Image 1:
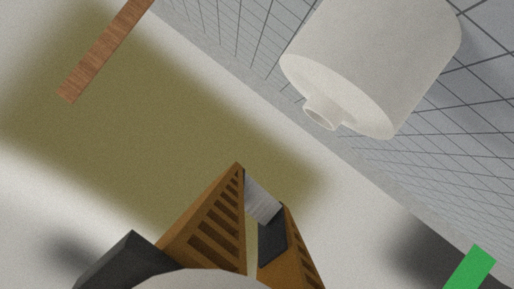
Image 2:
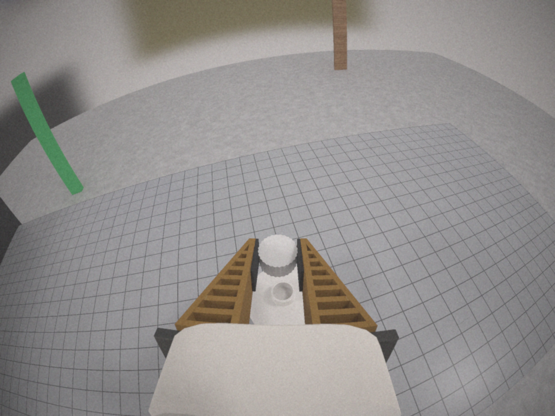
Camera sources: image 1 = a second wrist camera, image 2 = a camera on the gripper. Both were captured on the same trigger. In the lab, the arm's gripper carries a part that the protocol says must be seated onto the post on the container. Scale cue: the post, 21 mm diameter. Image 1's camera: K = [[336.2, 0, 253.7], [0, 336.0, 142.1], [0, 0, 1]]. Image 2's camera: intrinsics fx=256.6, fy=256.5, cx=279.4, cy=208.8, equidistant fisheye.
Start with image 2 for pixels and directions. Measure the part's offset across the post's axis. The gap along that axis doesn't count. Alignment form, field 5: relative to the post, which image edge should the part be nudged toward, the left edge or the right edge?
Left edge
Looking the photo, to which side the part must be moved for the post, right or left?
Left
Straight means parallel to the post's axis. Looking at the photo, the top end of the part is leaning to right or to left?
right
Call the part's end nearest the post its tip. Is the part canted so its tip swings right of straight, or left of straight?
Left
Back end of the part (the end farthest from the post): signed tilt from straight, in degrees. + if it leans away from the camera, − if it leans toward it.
-2°
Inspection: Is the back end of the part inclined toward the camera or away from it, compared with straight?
The back end is inclined 2° toward the camera.
